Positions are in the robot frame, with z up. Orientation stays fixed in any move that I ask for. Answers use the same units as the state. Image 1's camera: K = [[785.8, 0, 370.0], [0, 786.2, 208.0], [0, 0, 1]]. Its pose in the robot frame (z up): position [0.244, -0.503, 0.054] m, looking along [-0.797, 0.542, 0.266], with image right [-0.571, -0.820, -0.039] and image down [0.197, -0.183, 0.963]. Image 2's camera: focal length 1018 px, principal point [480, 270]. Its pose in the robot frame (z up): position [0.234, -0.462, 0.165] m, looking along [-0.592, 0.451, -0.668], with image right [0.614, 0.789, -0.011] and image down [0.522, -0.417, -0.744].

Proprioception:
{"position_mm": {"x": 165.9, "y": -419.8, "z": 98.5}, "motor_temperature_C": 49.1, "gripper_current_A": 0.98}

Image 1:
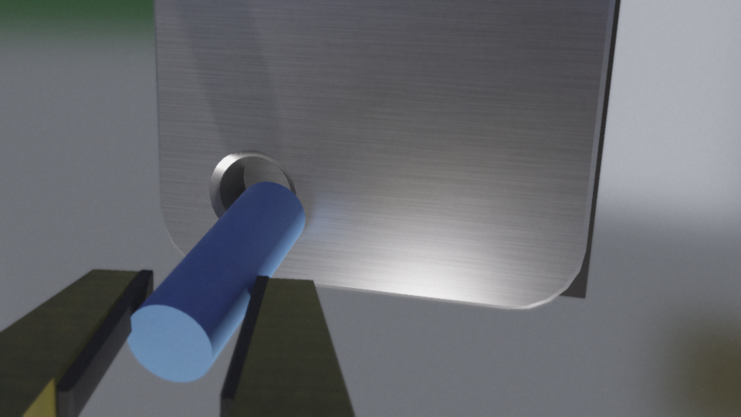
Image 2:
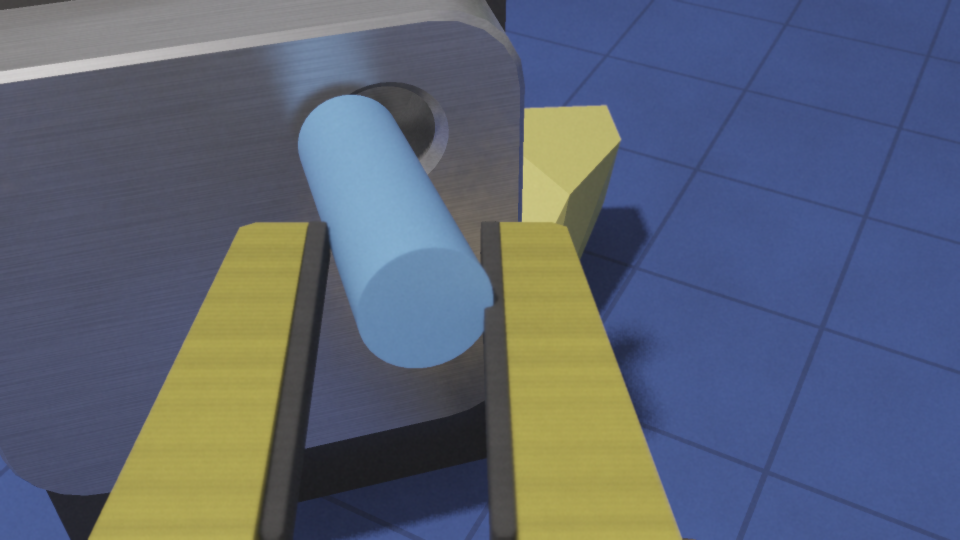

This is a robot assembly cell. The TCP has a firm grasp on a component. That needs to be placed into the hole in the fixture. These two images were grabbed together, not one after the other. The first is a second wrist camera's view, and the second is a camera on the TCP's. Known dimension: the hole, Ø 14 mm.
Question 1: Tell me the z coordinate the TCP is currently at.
98.5 mm
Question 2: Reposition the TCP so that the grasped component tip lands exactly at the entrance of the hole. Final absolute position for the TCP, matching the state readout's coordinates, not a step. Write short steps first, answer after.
Now at {"x": 165.9, "y": -419.8, "z": 98.5}
Move by {"x": -0.8, "y": 5.5, "z": -2.3}
x: 165.9 - 0.8 = 165.1
y: -419.8 + 5.5 = -414.3
z: 98.5 - 2.3 = 96.2
Final answer: {"x": 165.1, "y": -414.3, "z": 96.2}
